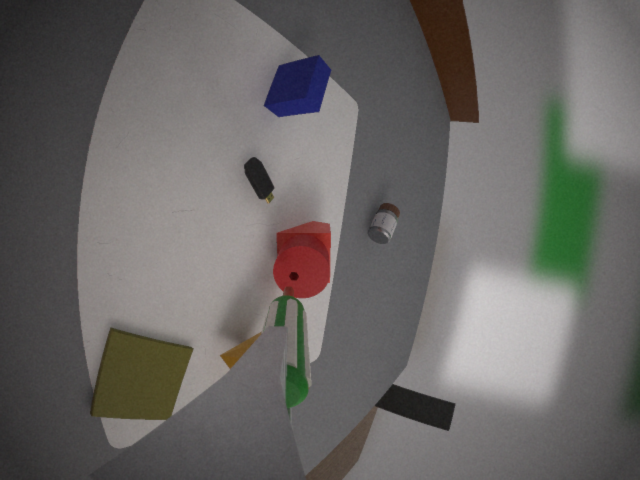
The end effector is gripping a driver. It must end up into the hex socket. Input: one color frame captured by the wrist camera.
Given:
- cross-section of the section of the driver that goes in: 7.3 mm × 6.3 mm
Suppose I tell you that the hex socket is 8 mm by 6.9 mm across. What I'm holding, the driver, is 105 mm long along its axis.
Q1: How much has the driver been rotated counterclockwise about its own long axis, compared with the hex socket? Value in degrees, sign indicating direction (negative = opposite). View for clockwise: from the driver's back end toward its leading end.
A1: 0
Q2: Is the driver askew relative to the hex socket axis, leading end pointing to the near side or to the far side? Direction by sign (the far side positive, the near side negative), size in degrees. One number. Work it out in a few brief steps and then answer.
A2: If it were straight, the driver would be seen about 28° from end-on
It's seen about 20° from end-on
Its back end leans 28 - 20 = 8° to the near side, so its leading end points to the far side
=> 8
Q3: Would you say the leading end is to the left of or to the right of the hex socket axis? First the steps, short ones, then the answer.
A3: Leading end at (288, 290), hex socket at (294, 276)
Gap along the axis ≈ 18.1 mm
Pushed straight in, it lands at (291, 279)
Its miss has a component of 1.8 px left
Scale that way ≈ 1.34 px/mm
Offset = 1.8 / 1.34 = 1.3 mm
=> left
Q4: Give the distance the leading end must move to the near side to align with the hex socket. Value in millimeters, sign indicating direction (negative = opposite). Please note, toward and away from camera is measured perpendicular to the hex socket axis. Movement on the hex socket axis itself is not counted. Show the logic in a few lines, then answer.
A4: Leading end at (288, 290), hex socket at (294, 276)
Gap along the axis ≈ 18.1 mm
Pushed straight in, it lands at (291, 279)
Its miss has a component of 3.3 px to the far side
Scale that way ≈ 1.21 px/mm
Offset = 3.3 / 1.21 = 2.7 mm
=> 2.7
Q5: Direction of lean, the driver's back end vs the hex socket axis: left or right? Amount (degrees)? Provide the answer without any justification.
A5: right, 3°
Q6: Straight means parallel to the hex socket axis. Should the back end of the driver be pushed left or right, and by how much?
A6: Left, 3°
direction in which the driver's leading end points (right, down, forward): [-0.07, -0.17, 0.98]
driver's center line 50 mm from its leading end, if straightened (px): (278, 333)
